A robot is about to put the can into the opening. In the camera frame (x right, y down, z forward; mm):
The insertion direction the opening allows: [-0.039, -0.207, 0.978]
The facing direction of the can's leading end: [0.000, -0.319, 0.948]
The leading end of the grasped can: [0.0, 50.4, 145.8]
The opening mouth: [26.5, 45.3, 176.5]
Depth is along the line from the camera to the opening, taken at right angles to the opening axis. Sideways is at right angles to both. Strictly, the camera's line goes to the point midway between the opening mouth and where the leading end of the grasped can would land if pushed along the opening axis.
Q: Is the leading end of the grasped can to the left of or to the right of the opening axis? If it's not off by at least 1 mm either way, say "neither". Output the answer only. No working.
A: Left

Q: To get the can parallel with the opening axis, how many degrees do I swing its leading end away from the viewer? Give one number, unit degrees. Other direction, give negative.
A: 6

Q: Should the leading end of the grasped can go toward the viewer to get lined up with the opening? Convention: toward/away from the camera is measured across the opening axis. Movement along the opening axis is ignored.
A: No

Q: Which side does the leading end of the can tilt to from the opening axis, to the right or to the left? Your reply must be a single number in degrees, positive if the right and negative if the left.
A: 4
